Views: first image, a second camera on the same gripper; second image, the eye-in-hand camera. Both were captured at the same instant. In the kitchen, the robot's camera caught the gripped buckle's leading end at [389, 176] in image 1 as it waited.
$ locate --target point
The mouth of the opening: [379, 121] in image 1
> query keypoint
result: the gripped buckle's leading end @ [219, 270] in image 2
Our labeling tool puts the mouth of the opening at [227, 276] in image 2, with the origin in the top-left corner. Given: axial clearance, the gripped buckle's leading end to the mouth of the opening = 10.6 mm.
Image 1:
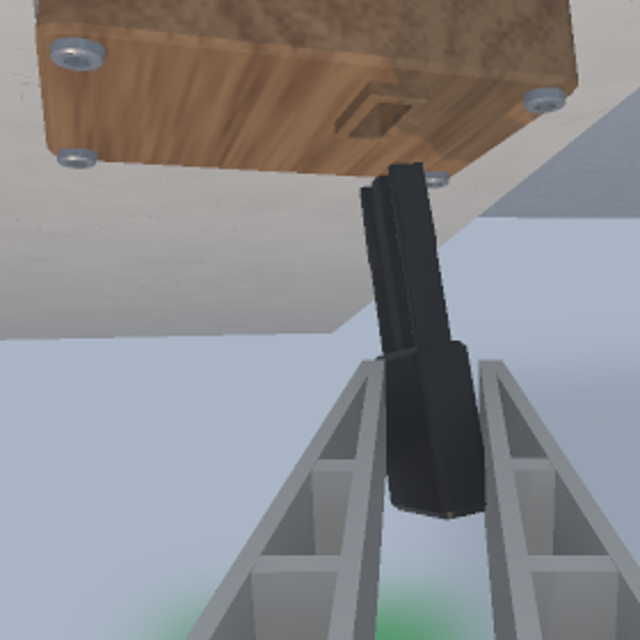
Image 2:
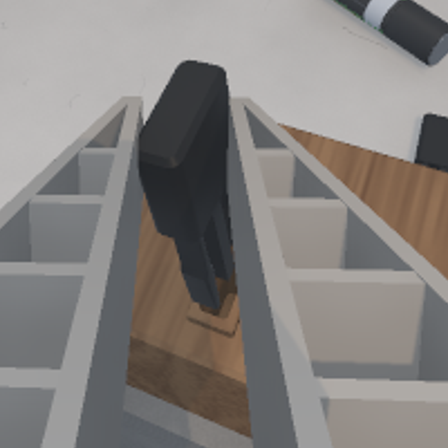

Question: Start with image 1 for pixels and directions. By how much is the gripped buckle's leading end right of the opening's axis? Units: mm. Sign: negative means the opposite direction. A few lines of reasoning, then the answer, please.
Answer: Tip at [389, 176], opening at [379, 121]
Gap along the axis ≈ 10.6 mm
Pushed straight in, it lands at [387, 112]
Its miss has a component of 8.7 px right
Scale that way ≈ 6.12 px/mm
Offset = 8.7 / 6.12 = 1.4 mm
Answer: 1.4
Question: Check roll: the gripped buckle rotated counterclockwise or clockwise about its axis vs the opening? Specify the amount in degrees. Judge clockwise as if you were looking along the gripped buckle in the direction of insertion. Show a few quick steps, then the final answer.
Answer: Across its tip, its midline runs from [374, 177] to [405, 175]
Matched to the opening, that would run from [373, 177] to [405, 175]
So it's rolled about 2° clockwise
Answer: Clockwise, 2°
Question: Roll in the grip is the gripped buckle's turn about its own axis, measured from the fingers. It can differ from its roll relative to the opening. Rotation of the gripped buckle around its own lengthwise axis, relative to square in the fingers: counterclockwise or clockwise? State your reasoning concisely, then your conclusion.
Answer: Across its tip, its midline runs from [374, 177] to [405, 175]
Square in the fingers, that would run from [373, 179] to [406, 173]
So it's rolled about 24° clockwise
Answer: Clockwise
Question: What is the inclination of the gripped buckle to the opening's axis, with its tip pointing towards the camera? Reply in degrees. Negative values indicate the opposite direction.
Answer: 2
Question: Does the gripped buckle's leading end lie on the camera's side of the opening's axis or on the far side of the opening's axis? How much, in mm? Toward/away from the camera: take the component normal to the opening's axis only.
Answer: Camera's side, 4.2 mm
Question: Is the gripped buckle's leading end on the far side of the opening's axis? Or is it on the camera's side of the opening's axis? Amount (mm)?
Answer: Camera's side, 4.2 mm
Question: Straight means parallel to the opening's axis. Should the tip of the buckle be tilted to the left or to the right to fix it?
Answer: The tip should be tilted to the right.
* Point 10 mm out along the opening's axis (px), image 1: [380, 180]
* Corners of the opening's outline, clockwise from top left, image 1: [378, 102], [414, 105], [379, 139], [346, 136]
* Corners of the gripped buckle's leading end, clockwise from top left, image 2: [220, 234], [246, 242], [217, 310], [191, 300]
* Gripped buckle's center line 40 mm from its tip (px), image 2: [187, 141]
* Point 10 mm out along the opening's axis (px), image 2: [227, 252]
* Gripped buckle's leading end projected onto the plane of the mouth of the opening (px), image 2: [219, 295]
